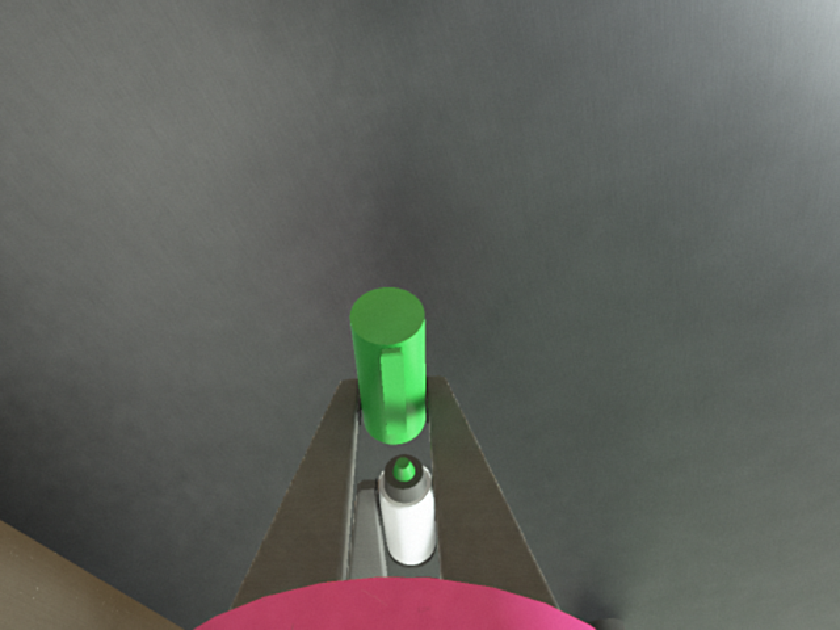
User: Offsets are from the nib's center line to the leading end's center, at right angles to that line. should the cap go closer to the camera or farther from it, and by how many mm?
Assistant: closer to the camera, 3.0 mm
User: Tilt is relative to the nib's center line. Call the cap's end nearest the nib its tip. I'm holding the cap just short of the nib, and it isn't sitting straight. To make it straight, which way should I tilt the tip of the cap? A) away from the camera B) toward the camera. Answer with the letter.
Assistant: B
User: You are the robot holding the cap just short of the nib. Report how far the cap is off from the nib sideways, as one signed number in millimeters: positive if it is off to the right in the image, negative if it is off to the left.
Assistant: -1.0 mm
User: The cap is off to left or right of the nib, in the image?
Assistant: Left
